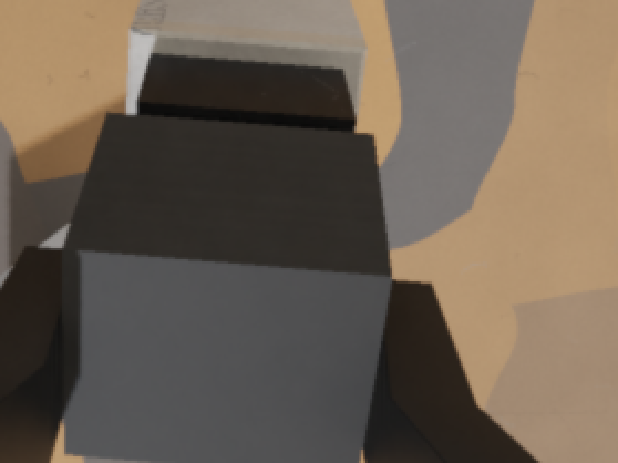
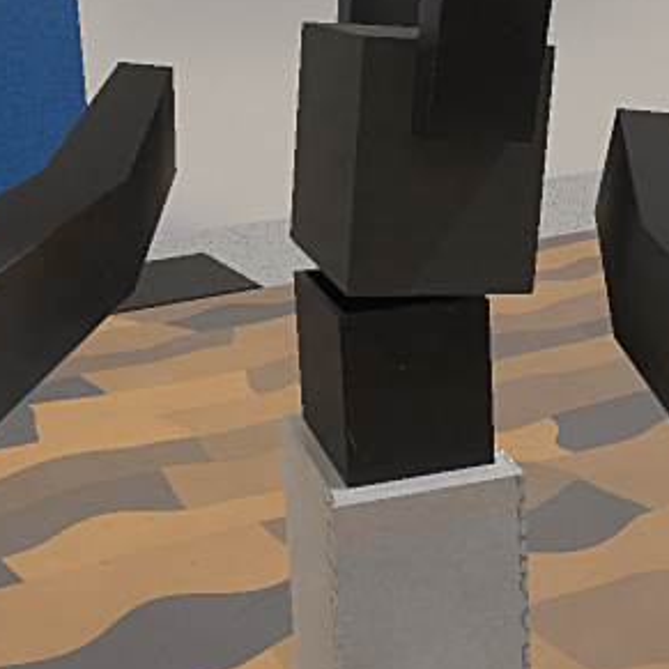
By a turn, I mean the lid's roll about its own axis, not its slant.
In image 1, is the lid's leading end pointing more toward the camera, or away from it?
away
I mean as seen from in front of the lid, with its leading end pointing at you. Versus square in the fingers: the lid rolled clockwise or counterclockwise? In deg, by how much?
clockwise, 1°
